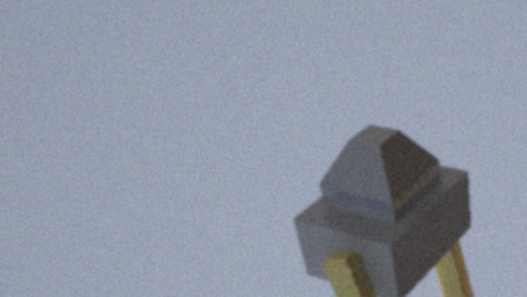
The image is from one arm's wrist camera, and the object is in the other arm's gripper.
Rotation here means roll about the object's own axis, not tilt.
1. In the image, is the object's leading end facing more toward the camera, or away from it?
Toward
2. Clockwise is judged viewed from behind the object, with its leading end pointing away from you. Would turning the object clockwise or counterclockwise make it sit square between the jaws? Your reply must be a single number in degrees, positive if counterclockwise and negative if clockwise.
-5.8
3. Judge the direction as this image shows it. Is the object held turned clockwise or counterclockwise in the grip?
Clockwise
